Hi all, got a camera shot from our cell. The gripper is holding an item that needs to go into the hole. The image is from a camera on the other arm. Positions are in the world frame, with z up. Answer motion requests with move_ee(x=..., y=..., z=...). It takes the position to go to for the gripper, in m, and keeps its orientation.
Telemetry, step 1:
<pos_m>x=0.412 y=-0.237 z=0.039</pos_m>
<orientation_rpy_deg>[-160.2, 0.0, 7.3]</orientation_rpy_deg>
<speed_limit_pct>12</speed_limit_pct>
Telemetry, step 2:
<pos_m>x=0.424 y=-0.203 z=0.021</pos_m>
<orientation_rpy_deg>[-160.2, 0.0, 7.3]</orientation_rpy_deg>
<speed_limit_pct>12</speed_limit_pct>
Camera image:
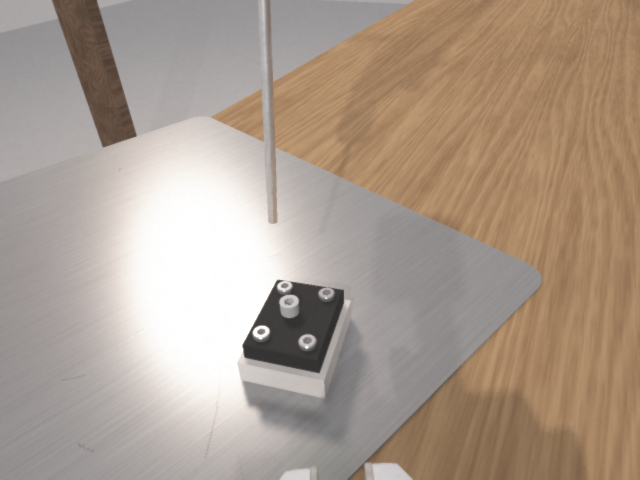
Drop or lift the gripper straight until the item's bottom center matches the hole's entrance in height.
move_ee(x=0.424, y=-0.203, z=-0.015)
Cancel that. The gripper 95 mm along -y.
move_ee(x=0.424, y=-0.298, z=0.021)
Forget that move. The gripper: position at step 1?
x=0.412 y=-0.237 z=0.039
